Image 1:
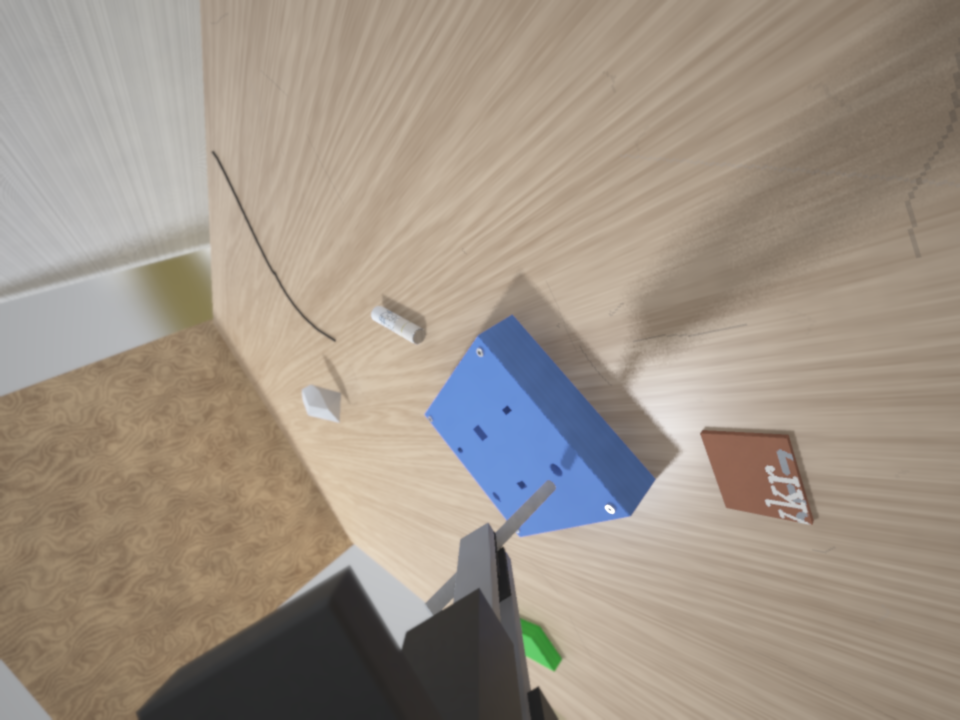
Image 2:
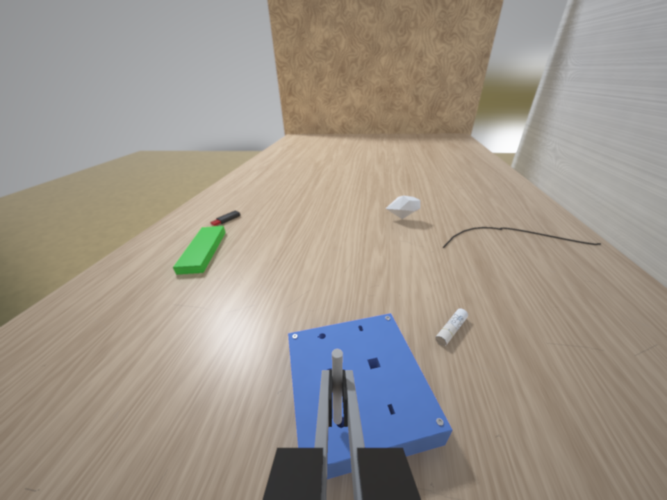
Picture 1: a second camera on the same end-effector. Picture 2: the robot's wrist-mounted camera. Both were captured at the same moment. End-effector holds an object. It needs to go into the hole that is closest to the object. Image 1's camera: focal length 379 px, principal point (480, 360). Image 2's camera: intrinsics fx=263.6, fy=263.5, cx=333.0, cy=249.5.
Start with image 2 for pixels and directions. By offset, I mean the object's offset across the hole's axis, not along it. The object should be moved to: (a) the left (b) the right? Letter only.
b
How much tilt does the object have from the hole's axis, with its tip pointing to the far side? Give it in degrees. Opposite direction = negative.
0
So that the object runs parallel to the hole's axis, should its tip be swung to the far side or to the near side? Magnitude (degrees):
0°
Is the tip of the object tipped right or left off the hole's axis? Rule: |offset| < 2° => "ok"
ok
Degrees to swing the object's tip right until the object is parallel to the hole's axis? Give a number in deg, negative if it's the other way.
1
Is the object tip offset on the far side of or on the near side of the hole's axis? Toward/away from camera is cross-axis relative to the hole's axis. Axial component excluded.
near side
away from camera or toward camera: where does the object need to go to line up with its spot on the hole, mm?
away from camera, 1.6 mm
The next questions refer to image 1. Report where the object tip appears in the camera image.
(551, 484)
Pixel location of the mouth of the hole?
(555, 470)
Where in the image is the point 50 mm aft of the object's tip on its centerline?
(463, 575)
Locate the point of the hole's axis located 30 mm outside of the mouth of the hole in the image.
(511, 518)
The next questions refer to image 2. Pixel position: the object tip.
(337, 419)
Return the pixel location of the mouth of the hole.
(341, 422)
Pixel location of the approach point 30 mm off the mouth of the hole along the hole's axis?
(340, 397)
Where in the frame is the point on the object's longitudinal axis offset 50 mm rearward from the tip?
(337, 372)
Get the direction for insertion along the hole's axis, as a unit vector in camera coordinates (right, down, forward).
[0.03, 0.83, 0.56]
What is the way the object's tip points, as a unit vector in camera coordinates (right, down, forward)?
[0.01, 0.83, 0.56]
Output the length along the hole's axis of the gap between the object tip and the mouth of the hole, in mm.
7.1 mm
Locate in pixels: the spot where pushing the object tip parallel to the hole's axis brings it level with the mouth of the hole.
(337, 425)
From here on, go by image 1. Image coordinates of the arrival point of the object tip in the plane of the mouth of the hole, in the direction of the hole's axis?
(561, 474)
